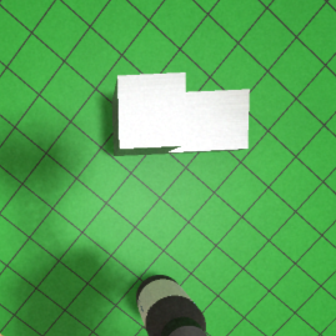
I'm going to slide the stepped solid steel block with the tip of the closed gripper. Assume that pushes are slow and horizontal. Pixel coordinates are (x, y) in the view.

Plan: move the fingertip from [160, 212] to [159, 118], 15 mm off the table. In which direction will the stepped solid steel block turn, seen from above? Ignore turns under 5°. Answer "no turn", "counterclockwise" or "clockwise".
no turn
